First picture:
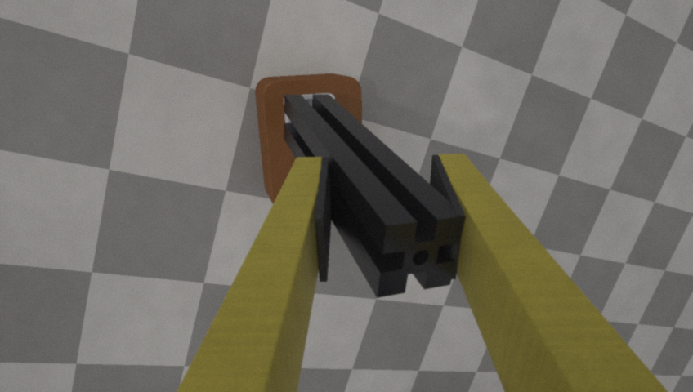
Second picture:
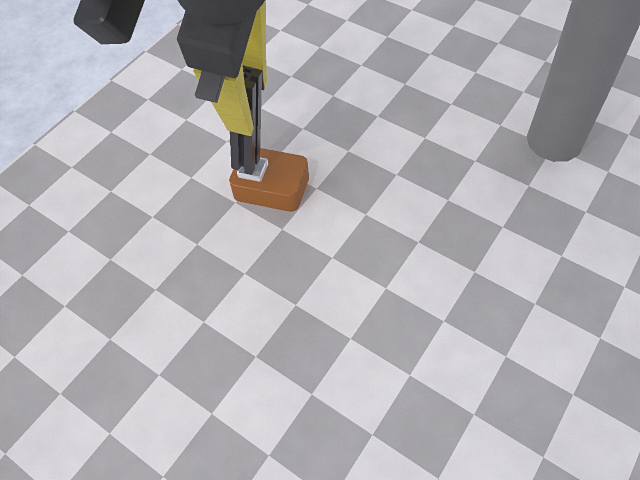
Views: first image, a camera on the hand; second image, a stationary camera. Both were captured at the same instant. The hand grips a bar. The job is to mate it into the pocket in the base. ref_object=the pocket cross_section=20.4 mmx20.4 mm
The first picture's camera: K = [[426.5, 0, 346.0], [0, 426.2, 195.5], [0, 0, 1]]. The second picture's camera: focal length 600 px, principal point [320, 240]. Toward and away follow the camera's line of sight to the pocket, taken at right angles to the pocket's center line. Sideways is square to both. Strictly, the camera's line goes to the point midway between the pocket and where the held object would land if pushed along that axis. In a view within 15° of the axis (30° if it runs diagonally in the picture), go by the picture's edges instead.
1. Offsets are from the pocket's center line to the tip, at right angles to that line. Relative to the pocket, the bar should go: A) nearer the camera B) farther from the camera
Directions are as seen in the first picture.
B

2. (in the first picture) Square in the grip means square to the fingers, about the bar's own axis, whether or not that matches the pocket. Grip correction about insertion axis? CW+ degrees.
-6°

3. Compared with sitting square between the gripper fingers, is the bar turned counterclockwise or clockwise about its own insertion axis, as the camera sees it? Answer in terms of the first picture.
Clockwise

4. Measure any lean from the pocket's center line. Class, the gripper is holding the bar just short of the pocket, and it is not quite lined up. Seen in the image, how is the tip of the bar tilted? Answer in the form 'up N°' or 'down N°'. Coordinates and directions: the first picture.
up 7°

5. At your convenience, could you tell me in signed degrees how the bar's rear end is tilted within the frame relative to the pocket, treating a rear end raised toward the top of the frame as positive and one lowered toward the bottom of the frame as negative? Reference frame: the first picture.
-7°

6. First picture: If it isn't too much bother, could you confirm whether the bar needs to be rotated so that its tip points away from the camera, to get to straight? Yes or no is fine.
Yes

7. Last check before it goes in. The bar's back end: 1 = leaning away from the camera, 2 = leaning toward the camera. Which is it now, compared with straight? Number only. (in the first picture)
1

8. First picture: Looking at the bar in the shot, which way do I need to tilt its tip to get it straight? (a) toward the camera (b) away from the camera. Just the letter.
b

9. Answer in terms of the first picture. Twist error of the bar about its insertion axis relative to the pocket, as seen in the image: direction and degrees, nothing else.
clockwise 3°

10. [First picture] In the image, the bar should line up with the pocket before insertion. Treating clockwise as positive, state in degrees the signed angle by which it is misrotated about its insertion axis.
+3°

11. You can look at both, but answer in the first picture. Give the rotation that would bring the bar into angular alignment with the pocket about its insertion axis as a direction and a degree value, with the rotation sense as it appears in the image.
anticlockwise 3 deg
